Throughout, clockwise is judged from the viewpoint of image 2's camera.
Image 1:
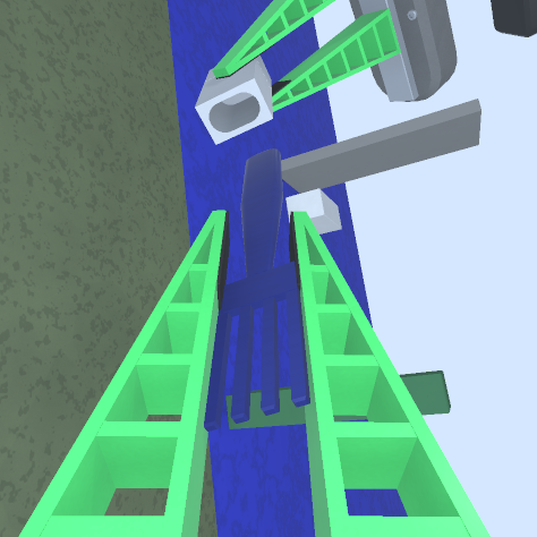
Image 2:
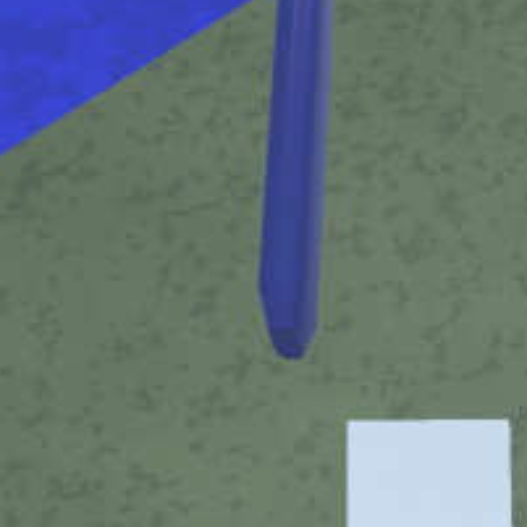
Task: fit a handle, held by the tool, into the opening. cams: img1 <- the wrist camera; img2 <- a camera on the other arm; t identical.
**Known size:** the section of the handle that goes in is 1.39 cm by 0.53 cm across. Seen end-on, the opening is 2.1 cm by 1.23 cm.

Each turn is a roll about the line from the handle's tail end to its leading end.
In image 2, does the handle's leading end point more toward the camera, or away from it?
Toward

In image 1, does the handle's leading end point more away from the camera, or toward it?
Away

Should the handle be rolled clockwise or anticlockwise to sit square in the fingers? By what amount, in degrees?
Anticlockwise, 24 degrees

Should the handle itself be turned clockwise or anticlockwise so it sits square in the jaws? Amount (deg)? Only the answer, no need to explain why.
Anticlockwise, 24 degrees
